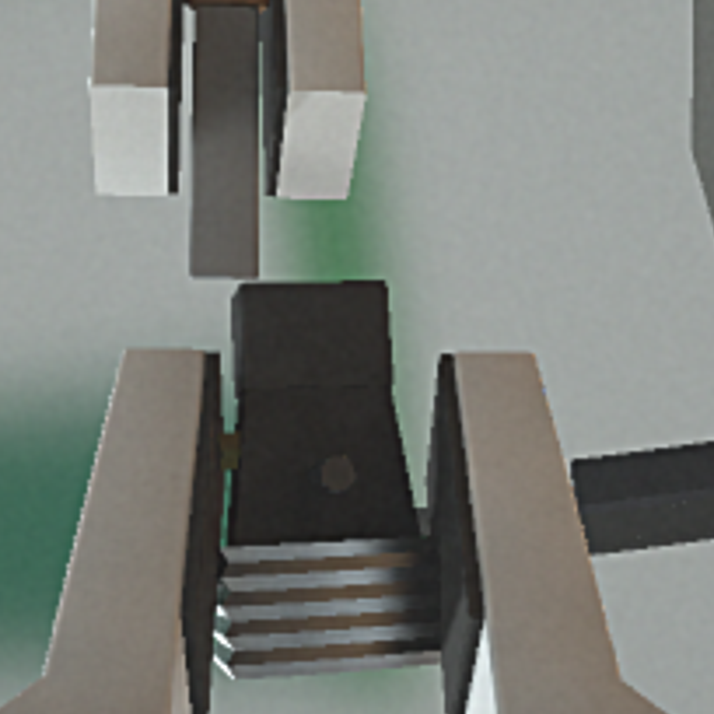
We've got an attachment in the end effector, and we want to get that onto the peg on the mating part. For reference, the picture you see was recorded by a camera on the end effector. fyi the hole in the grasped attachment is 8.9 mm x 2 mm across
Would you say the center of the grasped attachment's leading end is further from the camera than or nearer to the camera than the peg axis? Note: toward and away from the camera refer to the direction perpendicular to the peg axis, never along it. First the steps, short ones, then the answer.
Leading end at (307, 289), peg at (223, 279)
Gap along the axis ≈ 3.3 mm
Pushed straight on, it lands at (306, 260)
Its miss has a component of 18.9 px nearer to the camera
Scale that way ≈ 2.06 px/mm
Offset = 18.9 / 2.06 = 9.2 mm
Answer: Nearer

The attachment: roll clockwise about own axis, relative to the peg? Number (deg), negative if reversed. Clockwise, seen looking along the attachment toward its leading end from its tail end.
+4

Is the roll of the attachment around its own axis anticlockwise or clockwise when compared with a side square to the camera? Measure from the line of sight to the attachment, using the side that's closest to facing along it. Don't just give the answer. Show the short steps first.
Across its leading end, its midline runs from (234, 290) to (378, 288)
Square to the camera, that would run from (233, 293) to (380, 285)
So it's rolled about 11° clockwise
Answer: Clockwise

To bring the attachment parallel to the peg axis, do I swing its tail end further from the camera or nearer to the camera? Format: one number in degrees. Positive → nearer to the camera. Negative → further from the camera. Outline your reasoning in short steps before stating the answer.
If it were straight, the attachment would be seen about 77° from end-on
It's seen about 79° from end-on
Its tail end leans 79 - 77 = 2° further from the camera, so its leading end points nearer to the camera
Answer: +2

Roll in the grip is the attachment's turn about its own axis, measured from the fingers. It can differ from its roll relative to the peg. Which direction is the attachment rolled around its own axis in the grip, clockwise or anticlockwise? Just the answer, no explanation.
Clockwise

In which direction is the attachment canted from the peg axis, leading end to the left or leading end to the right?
Left

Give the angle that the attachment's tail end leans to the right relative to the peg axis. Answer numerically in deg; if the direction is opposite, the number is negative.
+2
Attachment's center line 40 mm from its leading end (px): (327, 654)
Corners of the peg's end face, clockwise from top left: (189, 277), (257, 278), (257, 281), (189, 280)
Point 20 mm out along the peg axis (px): (223, 448)
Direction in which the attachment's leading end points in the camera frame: [-0.05, -0.96, 0.27]
